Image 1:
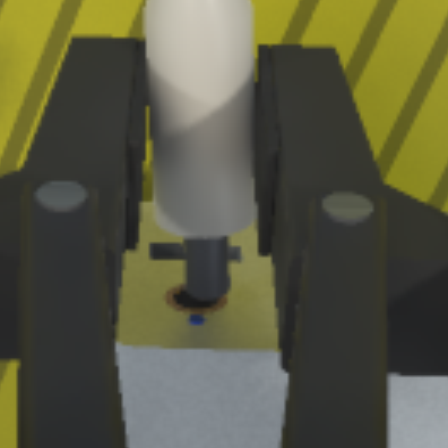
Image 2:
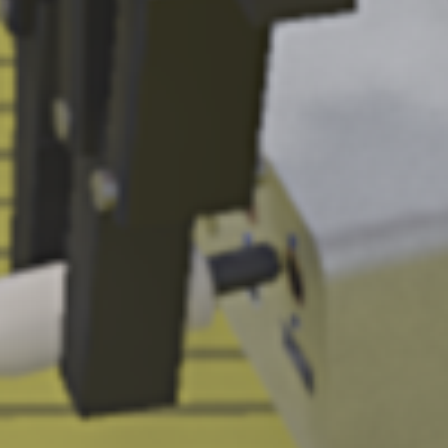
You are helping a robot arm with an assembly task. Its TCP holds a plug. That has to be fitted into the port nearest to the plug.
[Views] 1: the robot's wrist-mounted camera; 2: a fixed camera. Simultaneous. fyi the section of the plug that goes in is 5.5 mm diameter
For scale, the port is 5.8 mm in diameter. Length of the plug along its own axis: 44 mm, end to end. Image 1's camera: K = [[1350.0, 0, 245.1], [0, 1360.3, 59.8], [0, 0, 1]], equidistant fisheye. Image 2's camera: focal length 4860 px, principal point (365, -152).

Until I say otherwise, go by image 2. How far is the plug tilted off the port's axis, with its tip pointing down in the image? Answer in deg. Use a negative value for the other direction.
-1
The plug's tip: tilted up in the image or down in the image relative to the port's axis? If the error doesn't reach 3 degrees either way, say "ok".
ok
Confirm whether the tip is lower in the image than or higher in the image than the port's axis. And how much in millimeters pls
Higher, 2.6 mm
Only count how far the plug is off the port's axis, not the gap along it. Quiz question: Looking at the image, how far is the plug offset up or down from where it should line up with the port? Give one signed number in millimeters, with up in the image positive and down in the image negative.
+2.6 mm
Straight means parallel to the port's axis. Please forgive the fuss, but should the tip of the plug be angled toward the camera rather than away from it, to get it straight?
Yes
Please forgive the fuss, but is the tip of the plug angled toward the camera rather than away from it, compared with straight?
No
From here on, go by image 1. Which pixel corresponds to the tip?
(208, 293)
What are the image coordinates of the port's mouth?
(196, 298)
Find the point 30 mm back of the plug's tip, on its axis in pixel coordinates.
(200, 65)
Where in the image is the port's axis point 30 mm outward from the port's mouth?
(206, 72)
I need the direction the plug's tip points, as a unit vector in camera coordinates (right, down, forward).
[0.02, 0.94, 0.35]
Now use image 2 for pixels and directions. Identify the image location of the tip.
(275, 260)
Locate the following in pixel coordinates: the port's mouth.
(294, 277)
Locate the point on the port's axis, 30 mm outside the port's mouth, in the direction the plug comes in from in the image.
(67, 330)
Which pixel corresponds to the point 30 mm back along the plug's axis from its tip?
(53, 317)
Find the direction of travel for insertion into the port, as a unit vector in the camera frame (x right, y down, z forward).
[0.94, -0.19, 0.28]
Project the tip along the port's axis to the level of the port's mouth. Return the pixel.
(290, 256)
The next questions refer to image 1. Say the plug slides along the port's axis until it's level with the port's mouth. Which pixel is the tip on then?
(207, 307)
